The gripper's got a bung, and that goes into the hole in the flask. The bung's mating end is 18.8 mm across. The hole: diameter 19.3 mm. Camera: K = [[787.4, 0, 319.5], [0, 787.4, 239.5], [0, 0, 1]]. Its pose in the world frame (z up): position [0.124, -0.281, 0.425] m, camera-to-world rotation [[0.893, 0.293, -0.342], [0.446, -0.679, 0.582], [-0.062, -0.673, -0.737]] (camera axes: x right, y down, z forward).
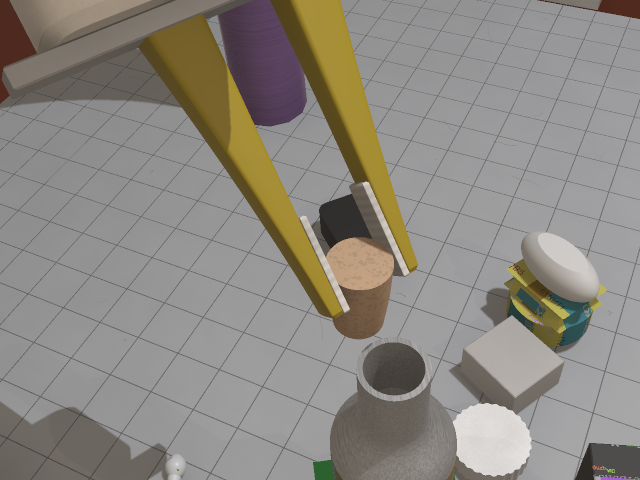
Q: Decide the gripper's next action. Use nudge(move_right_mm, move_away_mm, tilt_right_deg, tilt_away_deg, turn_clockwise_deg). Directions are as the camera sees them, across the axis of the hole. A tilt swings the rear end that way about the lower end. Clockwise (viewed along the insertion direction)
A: nudge(10.8, -13.9, -2, 1, 0)
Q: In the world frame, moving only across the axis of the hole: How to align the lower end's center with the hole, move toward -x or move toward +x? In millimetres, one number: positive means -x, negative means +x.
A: -15.6
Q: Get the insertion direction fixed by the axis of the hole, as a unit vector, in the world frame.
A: [0.00, 0.00, -1.00]
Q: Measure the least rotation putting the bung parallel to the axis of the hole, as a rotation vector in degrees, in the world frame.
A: [0, -2, 0]
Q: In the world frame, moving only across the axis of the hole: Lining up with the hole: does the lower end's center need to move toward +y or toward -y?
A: -y
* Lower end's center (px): (358, 318)
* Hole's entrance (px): (393, 368)
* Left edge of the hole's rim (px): (362, 368)
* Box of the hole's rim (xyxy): [362, 342, 425, 395]
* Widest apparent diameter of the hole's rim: 63 px
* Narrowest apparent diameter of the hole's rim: 53 px
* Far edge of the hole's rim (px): (393, 342)
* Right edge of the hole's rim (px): (425, 367)
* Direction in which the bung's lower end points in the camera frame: [0.02, 0.66, 0.75]
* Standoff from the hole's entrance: 7.2 mm
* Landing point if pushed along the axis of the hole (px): (358, 331)
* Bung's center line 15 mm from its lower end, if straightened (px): (357, 288)
